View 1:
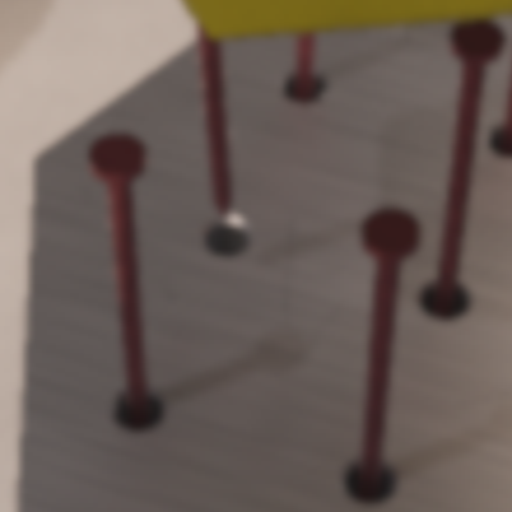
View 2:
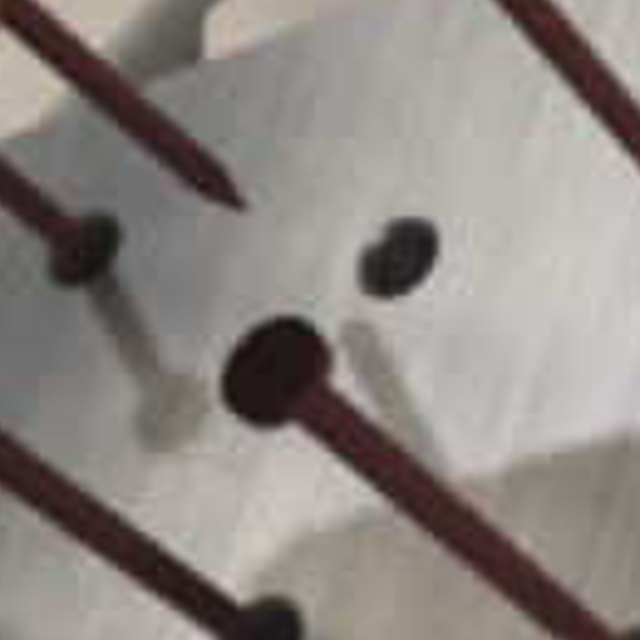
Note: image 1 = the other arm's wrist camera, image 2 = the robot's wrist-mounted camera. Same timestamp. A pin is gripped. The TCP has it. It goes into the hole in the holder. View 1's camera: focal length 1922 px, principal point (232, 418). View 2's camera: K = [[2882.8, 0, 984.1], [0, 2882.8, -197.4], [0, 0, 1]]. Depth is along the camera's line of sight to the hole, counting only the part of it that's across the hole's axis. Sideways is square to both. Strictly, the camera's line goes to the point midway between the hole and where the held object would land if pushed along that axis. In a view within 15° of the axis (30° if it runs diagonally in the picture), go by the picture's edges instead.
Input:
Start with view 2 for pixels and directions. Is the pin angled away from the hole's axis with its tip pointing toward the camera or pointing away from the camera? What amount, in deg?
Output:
Toward, 4°
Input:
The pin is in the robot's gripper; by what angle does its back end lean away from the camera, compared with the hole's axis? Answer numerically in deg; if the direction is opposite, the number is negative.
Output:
+4
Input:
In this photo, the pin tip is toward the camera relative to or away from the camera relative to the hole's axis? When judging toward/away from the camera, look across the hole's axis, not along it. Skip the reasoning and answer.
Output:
Away
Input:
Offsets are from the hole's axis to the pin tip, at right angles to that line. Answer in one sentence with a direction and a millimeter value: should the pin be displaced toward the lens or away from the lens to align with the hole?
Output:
It should be displaced 3 mm toward the lens.
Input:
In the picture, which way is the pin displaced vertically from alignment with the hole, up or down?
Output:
Down
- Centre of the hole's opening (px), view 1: (227, 236)
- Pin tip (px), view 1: (224, 218)
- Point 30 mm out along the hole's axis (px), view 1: (222, 7)
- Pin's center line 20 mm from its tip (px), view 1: (212, 71)
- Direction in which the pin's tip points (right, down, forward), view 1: [0.05, 0.54, 0.84]
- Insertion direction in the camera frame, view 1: [0.01, 0.59, 0.81]
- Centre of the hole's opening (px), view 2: (398, 257)
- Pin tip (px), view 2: (245, 211)
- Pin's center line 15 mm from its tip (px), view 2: (77, 63)
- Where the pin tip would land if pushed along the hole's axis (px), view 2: (322, 281)
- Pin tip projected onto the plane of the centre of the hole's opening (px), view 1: (225, 274)
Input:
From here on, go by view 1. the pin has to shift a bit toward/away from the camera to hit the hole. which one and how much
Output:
away, 5 mm
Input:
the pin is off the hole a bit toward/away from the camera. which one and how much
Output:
toward, 5 mm
